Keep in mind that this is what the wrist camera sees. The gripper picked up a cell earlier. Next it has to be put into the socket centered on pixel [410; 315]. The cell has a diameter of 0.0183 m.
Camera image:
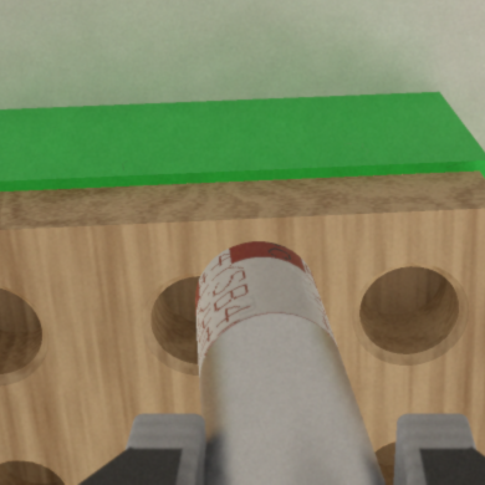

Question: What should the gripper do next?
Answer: Swing the cell's rear end 6° left, pivoting on its leading end. Move the cell 25.1 mm right and 23.7 mm to the far side. Then slide it straight in.

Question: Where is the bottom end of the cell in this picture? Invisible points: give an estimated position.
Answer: (255, 295)

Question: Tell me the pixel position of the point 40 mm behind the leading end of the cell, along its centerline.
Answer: (289, 466)

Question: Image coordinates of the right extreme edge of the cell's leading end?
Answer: (314, 282)

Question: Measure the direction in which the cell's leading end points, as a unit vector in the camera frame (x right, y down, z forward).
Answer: [-0.14, -0.34, 0.93]

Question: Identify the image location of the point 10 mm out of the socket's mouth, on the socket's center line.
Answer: (419, 343)

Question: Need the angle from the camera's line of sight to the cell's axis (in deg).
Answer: 28°

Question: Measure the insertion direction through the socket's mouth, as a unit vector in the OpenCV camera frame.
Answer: [-0.04, -0.37, 0.93]

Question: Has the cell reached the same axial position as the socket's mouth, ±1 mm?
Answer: no

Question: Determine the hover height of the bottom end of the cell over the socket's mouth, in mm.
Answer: 25.5 mm

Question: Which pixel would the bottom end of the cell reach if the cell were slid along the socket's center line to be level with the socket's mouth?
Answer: (256, 226)

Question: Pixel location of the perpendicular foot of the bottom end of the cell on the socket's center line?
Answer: (436, 395)

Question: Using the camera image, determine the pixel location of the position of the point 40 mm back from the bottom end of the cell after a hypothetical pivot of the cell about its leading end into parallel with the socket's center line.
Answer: (253, 476)

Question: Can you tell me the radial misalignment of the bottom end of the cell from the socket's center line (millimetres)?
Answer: 34.5 mm
